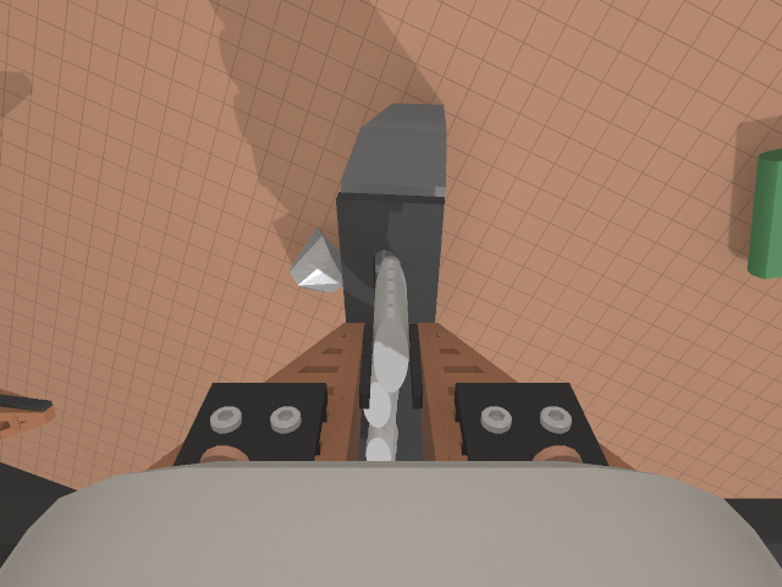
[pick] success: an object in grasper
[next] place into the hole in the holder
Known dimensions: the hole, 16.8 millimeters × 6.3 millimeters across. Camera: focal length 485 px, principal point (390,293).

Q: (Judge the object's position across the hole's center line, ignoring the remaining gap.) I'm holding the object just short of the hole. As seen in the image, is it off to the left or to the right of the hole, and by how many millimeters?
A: To the right, 2 mm
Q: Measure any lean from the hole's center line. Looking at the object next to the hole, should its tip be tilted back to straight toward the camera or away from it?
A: Its tip should be tilted back toward the camera.
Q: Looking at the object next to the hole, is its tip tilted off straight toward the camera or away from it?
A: Its tip is tilted off away from the camera.
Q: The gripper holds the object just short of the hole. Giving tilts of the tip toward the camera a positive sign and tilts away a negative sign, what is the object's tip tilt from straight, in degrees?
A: -10.5°
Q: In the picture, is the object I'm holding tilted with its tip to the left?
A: Yes
